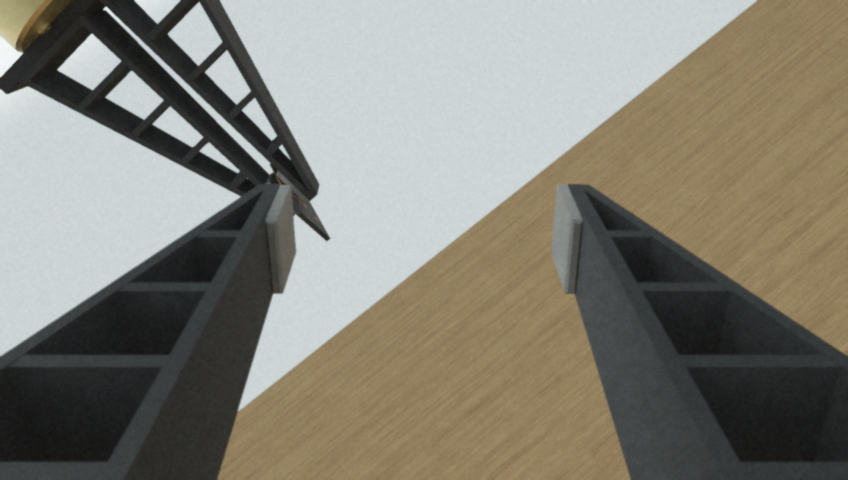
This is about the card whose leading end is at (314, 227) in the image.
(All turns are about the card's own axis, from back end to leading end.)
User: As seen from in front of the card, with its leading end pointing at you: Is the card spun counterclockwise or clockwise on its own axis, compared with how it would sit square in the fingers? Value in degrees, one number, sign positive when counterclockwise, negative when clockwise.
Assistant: -8.0
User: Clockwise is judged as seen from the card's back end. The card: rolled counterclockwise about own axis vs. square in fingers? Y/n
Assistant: Yes
